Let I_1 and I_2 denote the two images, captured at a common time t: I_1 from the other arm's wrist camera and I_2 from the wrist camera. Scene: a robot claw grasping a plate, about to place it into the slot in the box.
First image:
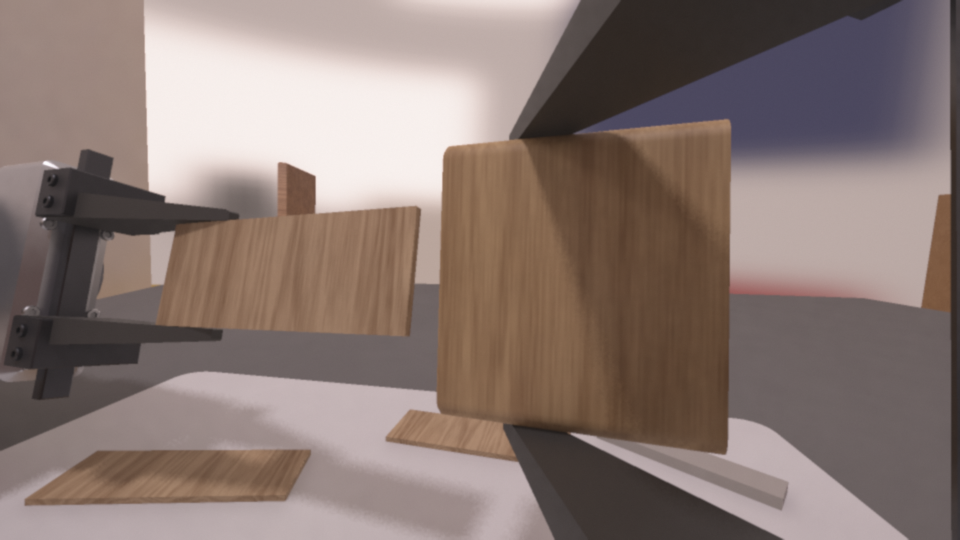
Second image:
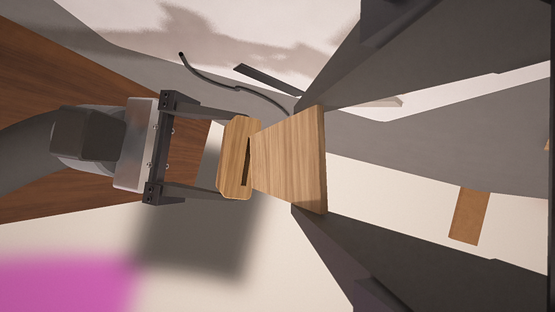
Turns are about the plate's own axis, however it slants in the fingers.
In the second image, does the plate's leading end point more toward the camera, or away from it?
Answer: away
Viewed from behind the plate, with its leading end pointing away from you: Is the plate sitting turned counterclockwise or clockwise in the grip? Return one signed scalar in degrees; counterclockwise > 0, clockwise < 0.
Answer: +4
